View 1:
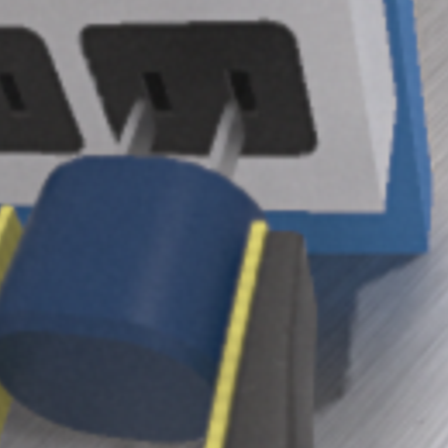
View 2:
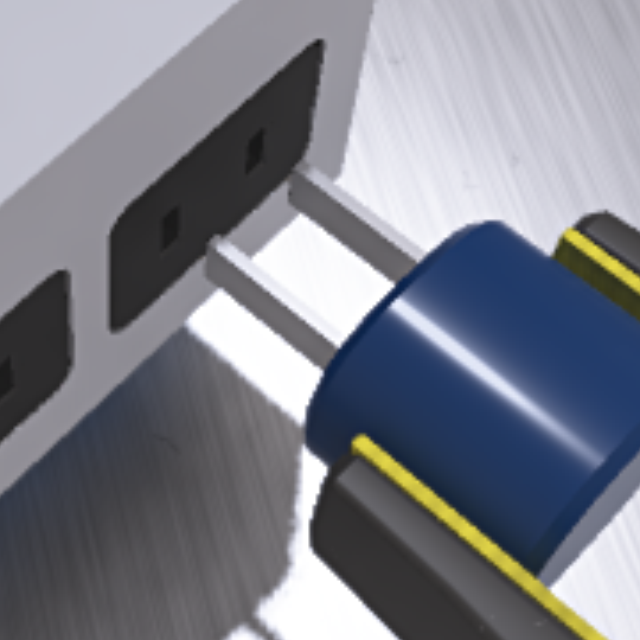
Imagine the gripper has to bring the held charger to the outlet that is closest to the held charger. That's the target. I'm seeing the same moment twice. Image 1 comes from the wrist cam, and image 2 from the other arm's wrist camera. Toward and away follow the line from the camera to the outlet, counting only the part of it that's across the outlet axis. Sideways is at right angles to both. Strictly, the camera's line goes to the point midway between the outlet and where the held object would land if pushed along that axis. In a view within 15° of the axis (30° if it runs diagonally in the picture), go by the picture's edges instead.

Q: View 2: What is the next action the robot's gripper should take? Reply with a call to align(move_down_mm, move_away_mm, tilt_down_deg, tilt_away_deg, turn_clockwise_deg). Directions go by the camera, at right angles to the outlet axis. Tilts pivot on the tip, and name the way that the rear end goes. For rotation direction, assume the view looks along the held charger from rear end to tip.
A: align(0.3, 0.1, 1, 1, -3)
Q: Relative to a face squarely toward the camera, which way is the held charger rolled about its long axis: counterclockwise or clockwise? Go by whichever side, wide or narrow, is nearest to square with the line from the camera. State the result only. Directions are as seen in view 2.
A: clockwise
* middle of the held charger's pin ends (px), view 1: (191, 115)
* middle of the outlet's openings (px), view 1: (198, 93)
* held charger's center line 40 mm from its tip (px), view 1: (112, 360)
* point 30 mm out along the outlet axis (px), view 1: (144, 263)
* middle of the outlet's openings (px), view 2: (215, 190)
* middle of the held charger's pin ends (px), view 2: (251, 215)
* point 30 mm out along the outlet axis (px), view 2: (448, 376)
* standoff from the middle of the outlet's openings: 4.6 mm
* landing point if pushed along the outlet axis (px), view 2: (216, 188)
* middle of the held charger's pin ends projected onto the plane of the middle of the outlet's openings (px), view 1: (199, 92)
